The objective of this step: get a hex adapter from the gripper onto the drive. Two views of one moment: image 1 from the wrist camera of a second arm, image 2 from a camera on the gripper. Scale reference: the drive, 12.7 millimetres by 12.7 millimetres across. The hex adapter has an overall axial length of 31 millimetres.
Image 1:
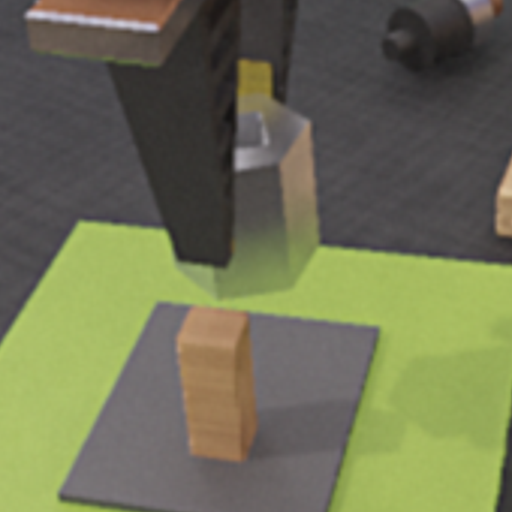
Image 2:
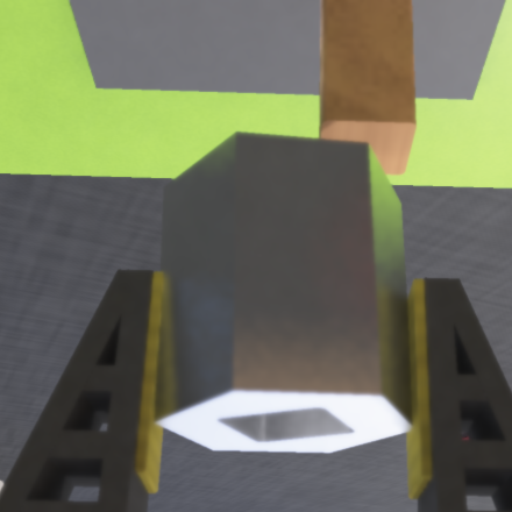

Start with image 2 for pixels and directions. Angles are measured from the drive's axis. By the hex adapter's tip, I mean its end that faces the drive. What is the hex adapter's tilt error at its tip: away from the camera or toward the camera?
The tip is off by 2° toward the camera.
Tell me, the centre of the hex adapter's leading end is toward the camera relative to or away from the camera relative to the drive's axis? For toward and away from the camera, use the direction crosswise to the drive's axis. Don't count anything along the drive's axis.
Toward
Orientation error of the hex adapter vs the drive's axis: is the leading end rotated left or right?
Left
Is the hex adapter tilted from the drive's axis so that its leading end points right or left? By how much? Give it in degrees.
Left, 2 degrees
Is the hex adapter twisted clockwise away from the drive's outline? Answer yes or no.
No
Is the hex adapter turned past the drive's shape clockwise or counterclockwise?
counterclockwise
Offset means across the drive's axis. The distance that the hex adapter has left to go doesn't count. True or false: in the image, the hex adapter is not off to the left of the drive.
False
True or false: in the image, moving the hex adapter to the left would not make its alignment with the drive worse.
False
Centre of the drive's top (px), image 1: (213, 326)
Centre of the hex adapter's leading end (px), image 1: (247, 257)
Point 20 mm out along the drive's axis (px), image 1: (204, 249)
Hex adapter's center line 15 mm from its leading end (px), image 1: (240, 199)
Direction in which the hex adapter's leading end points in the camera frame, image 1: [0.07, 0.74, 0.66]
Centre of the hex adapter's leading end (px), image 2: (285, 193)
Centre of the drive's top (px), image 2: (365, 149)
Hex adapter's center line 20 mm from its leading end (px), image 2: (287, 338)
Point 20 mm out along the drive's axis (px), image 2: (366, 278)
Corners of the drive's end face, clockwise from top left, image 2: (322, 120), (417, 123), (404, 175), (318, 172)
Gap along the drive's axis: 10.8 mm
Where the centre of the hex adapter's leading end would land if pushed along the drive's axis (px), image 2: (287, 123)
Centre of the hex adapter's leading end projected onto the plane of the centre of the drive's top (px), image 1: (250, 297)
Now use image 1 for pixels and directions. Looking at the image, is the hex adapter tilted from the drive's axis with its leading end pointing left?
No
